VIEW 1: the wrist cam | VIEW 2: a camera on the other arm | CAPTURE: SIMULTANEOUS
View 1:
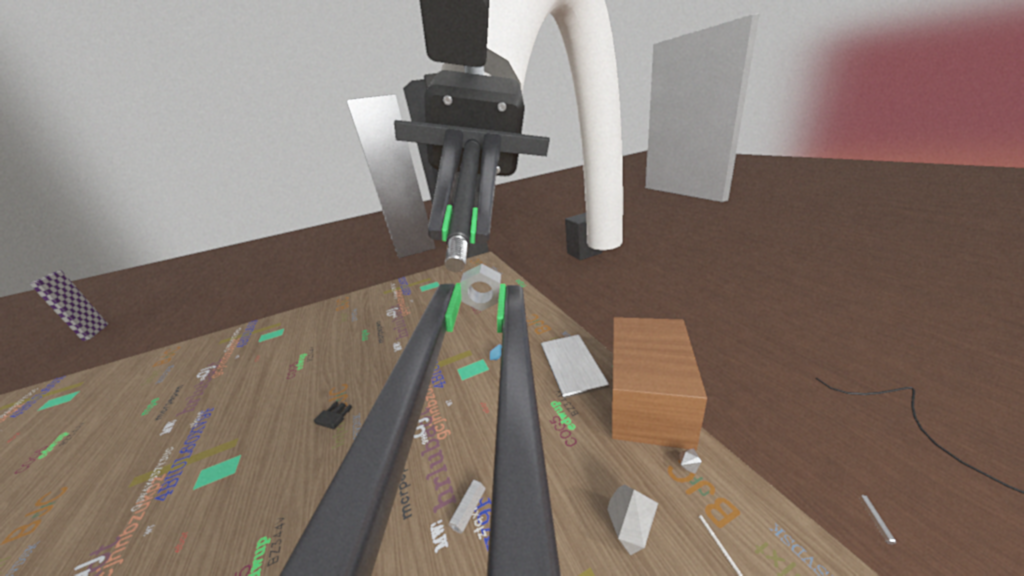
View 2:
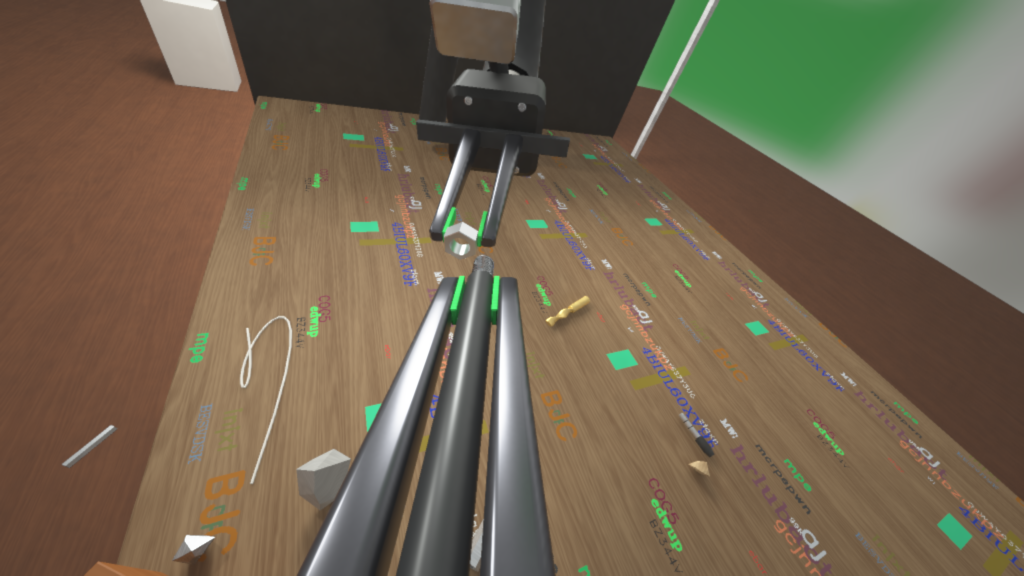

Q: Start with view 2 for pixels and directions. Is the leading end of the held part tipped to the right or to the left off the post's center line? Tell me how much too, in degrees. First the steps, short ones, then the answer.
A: Leading end at [459, 246]
10 mm back along its center line: [464, 232]
If it were straight, that would be at [462, 237]
The difference has a component of 0.2 px to the right
At about 2.36 px/mm, that's 0.2 / 2.36 = 0.1 mm
Its tail end leans asin(0.1 / 10) = 1° that way, so its leading end points to the left
Answer: 1 degree left

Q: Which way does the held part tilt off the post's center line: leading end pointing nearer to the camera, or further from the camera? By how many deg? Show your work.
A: Leading end at [459, 246]
10 mm back along its center line: [464, 232]
If it were straight, that would be at [462, 237]
The difference has a component of 5.1 px nearer to the camera
At about 2.15 px/mm, that's 5.1 / 2.15 = 2.4 mm
Its tail end leans asin(2.4 / 10) = 14° that way, so its leading end points further from the camera
Answer: 14 degrees further

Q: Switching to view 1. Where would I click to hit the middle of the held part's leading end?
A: [482, 282]

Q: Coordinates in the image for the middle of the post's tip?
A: [454, 264]

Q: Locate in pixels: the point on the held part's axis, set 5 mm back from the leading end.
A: [481, 289]

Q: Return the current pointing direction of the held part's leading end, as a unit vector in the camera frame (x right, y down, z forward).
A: [0.01, -0.49, 0.87]

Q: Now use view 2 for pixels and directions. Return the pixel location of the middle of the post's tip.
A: [483, 264]

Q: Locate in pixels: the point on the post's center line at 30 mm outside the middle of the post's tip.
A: [488, 234]

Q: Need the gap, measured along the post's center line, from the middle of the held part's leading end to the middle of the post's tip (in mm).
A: 11.5

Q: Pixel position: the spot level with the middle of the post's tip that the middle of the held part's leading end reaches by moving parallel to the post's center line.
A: [455, 258]

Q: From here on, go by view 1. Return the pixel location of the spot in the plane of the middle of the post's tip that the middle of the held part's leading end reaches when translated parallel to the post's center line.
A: [483, 262]

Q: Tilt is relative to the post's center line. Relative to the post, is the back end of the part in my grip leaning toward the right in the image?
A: No

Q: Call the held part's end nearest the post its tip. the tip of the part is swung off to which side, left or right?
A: right
